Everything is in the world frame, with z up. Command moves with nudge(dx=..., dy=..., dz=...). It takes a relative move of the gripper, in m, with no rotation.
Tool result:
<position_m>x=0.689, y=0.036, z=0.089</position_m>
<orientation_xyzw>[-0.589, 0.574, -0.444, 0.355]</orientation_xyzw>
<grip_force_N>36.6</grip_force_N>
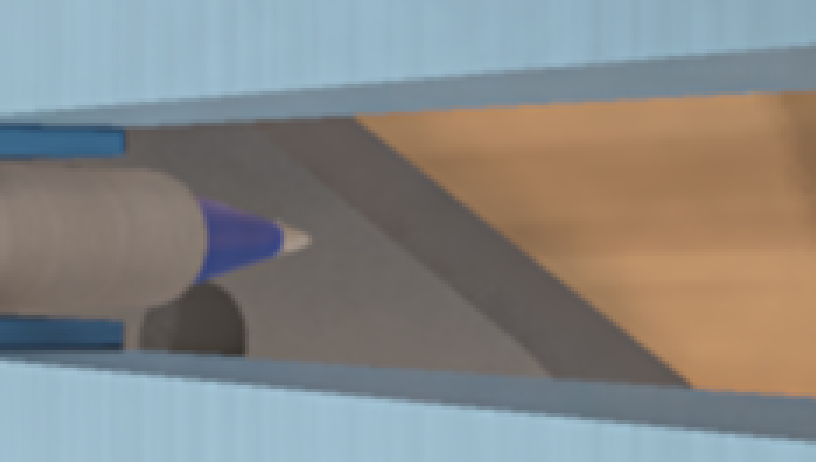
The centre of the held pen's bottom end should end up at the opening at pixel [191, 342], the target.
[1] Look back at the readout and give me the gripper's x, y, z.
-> x=0.689, y=0.036, z=0.089
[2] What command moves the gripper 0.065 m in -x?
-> nudge(dx=-0.065, dy=0.000, dz=0.000)
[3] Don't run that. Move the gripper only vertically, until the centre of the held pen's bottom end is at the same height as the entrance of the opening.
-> nudge(dx=0.000, dy=0.000, dz=-0.009)
